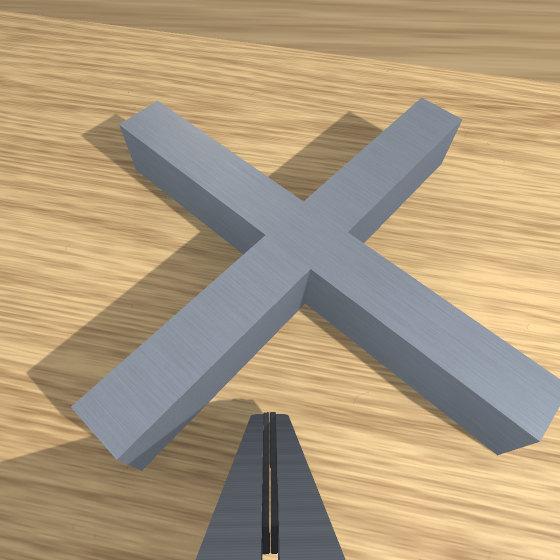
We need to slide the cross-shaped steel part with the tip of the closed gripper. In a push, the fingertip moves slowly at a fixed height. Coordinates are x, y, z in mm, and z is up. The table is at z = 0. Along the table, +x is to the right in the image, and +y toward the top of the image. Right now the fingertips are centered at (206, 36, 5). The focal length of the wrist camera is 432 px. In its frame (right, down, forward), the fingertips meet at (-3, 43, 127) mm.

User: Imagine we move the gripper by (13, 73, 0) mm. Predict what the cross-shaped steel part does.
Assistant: It slides along with almost no turn.
